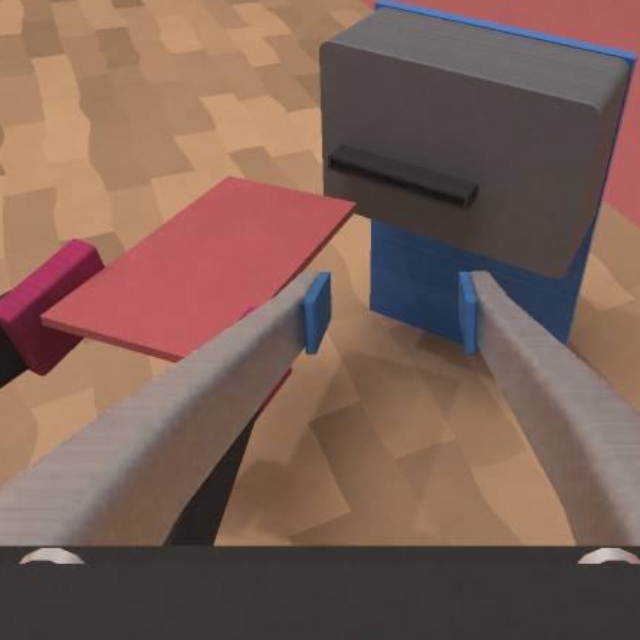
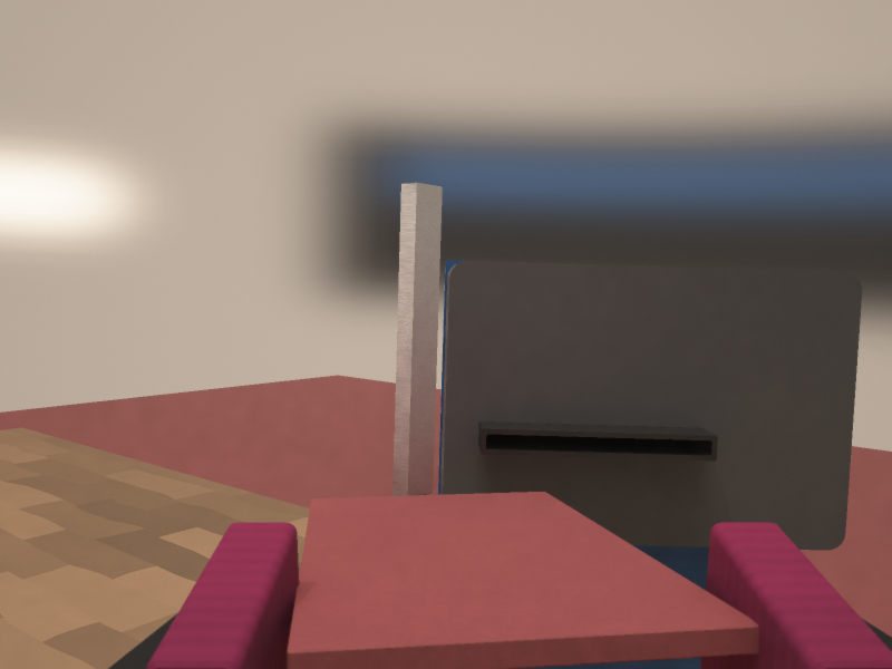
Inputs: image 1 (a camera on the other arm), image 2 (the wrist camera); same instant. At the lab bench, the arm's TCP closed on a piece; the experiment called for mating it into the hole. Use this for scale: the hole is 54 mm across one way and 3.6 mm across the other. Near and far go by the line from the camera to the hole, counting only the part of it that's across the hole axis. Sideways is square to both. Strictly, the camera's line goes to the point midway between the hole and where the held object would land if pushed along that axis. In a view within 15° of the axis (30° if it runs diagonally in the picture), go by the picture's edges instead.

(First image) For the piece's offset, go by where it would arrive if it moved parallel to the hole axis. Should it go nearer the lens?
Yes

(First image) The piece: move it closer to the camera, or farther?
Closer

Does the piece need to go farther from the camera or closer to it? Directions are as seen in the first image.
Closer to the camera, by 34.6 mm.

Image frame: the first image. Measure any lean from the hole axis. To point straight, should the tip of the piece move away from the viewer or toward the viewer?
toward

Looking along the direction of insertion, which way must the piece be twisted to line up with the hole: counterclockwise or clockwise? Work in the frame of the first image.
clockwise

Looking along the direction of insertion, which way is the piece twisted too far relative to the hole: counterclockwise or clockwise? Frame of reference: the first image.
counterclockwise

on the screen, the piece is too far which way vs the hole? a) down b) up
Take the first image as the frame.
b

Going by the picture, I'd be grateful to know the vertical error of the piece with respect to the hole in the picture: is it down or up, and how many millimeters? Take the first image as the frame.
Up, 23.4 mm
